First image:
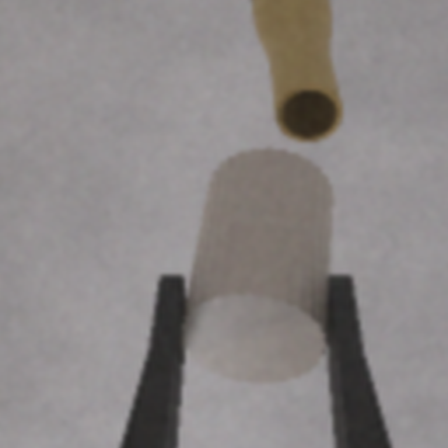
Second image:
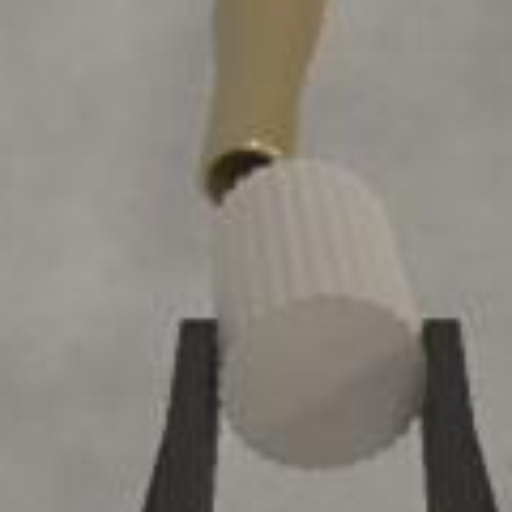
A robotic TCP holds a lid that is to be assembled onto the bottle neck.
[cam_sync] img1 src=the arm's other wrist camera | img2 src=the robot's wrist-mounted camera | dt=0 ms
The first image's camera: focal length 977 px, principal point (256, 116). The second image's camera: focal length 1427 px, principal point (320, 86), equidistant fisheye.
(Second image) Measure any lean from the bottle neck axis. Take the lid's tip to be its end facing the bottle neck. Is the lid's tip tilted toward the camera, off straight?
No.

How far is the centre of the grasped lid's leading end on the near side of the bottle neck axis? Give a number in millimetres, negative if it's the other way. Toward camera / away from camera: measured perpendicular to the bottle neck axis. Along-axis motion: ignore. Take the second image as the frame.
4.7

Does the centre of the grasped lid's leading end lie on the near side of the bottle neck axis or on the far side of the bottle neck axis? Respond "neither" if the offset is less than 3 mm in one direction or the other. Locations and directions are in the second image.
near side

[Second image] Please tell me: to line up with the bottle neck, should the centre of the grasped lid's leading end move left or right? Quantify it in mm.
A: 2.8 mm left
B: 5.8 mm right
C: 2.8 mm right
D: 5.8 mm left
D

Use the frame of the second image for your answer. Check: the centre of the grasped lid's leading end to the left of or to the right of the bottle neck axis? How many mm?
right, 5.8 mm

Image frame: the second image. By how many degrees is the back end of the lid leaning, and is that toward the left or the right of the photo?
6°, toward the right.

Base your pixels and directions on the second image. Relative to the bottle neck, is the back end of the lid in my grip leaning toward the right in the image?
Yes
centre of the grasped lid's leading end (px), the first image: (270, 194)
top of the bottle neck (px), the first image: (309, 114)
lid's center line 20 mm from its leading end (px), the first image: (256, 311)
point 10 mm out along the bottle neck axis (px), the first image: (315, 150)
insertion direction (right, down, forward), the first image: [-0.04, -0.50, 0.87]
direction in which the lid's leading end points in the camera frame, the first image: [0.10, -0.64, 0.76]
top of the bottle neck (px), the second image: (245, 182)
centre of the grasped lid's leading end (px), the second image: (299, 240)
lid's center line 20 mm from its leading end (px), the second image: (319, 355)
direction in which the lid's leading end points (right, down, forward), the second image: [-0.10, -0.38, 0.92]
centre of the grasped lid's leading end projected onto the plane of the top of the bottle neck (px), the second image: (305, 151)
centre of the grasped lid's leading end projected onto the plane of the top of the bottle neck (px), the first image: (265, 139)

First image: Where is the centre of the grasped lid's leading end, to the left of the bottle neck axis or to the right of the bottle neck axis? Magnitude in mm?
left, 6.8 mm

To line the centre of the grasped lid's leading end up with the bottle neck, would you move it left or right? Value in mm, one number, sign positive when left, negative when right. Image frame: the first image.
-6.8
